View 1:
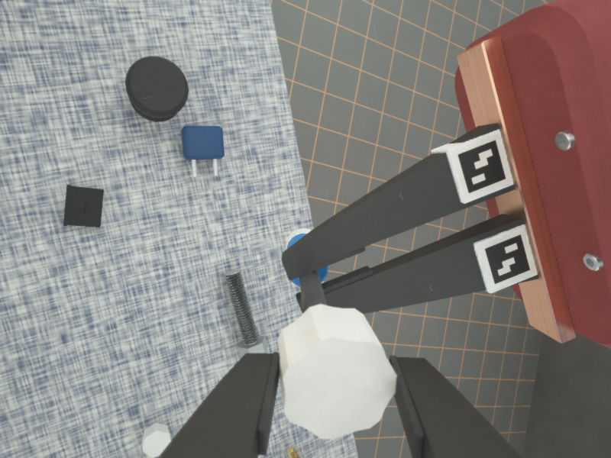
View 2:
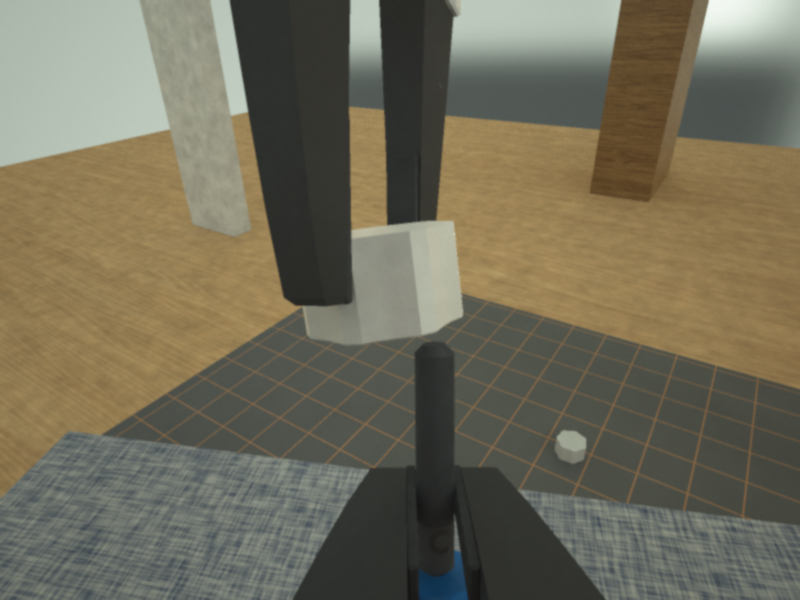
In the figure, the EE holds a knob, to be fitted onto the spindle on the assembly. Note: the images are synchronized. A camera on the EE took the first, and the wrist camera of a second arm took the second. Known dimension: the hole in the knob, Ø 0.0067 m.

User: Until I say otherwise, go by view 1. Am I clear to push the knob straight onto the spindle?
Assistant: No. Swing the knob's rear end 4° left and 6° to the near side, pivoting on its leading end. Move the knob 0.09 cm left and 0.76 cm to the near side. Then push it straight on.
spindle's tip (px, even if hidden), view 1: (316, 314)
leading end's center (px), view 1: (326, 349)
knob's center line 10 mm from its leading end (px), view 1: (335, 376)
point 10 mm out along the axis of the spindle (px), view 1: (319, 333)
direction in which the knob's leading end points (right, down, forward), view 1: [-0.13, -0.26, 0.96]
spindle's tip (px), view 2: (434, 344)
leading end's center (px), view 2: (385, 322)
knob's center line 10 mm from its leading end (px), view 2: (377, 259)
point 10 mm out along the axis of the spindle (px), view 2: (434, 280)
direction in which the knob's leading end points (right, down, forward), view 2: [0.13, 0.97, 0.18]
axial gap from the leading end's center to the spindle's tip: 0.35 cm
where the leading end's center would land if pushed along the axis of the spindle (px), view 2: (385, 344)
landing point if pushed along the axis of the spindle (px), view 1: (325, 342)

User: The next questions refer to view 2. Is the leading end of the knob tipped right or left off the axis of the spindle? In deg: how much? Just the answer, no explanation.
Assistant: right, 6°

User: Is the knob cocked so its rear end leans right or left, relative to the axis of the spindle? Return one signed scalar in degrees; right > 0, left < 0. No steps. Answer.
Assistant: -6
